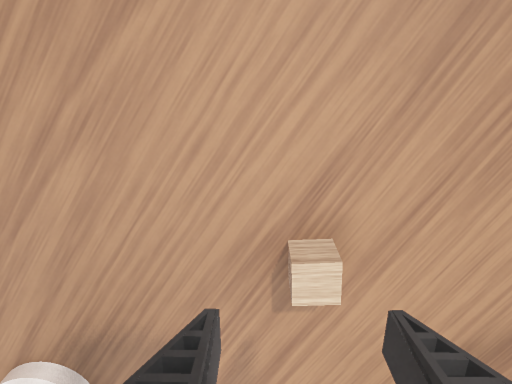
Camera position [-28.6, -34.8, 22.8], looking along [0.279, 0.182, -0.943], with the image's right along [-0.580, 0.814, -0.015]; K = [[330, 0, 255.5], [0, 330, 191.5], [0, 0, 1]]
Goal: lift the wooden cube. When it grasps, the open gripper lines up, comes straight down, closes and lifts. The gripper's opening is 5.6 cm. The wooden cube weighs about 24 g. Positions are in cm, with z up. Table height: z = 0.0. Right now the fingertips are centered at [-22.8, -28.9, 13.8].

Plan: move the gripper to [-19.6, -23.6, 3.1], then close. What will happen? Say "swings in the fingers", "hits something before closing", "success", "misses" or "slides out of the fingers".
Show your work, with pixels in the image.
Open fingertips: [276, 284] and [356, 284]
Their height above the table: 3.1 cm
Way in: clear.
The fingers overlap it by 0.3 cm from their tips.
Width at the pads: 3.4 cm
Once gripped, the pads press on it head-on.
Weight: about 24 g
Center of mass: [313, 271], 0.2 cm horizontally from the middle of where it's gripped
The pads can hold that.
Answer: success
